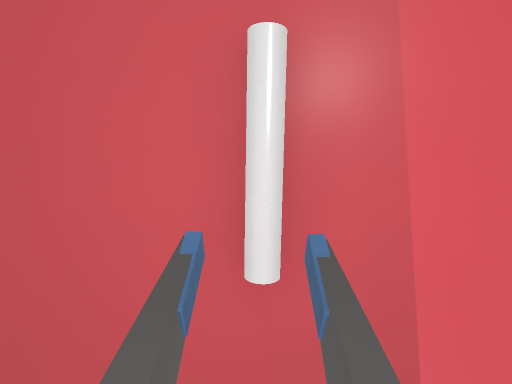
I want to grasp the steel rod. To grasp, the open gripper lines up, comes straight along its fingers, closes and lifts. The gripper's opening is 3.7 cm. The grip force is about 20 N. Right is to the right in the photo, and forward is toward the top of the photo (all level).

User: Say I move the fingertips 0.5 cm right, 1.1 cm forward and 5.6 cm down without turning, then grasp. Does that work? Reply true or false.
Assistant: true

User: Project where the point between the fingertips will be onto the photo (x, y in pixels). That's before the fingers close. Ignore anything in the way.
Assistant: (264, 195)

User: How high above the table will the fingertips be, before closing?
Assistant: 1.1 cm
